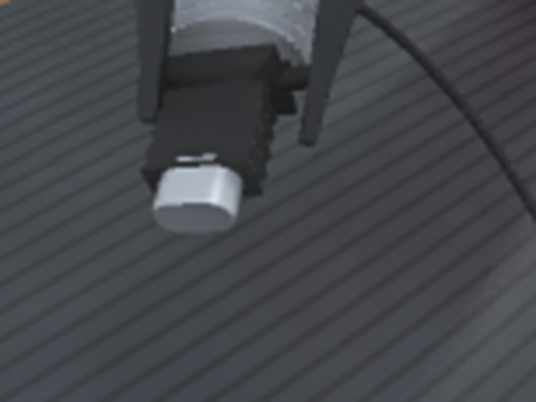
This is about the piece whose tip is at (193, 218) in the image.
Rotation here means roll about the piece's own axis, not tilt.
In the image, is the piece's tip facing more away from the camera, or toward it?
toward

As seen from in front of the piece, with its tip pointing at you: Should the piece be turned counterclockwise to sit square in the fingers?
no

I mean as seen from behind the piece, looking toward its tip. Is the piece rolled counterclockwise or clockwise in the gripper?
clockwise

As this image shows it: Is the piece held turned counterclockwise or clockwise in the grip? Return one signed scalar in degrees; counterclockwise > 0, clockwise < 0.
+18
